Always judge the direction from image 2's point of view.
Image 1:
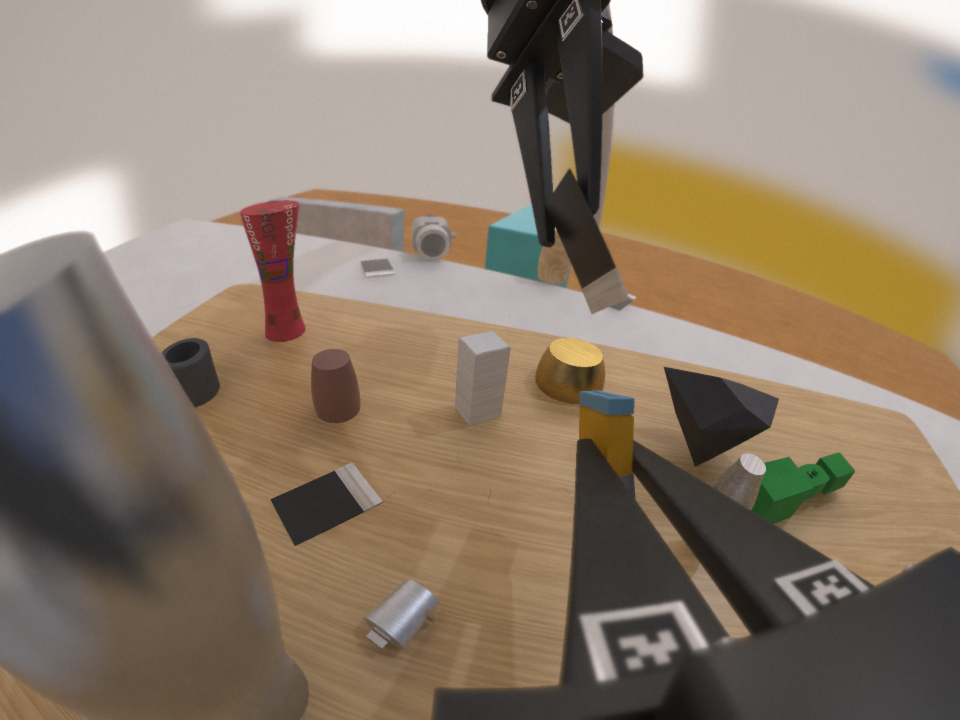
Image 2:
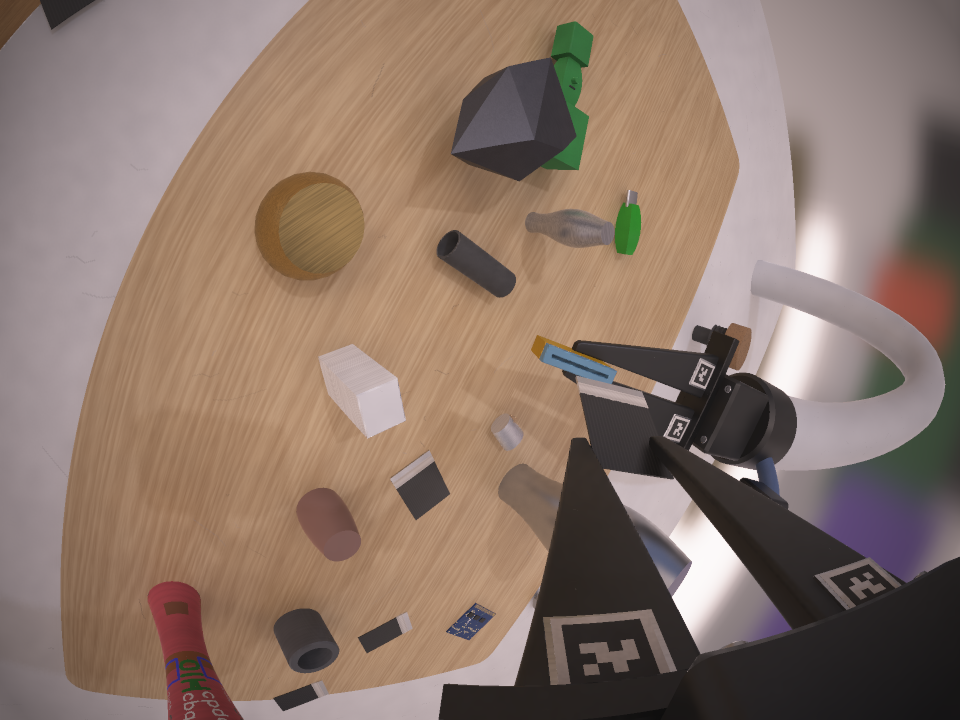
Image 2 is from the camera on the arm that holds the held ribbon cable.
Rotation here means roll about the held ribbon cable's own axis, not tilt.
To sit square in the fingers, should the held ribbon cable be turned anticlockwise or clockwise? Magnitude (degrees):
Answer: anticlockwise, 15.4 degrees
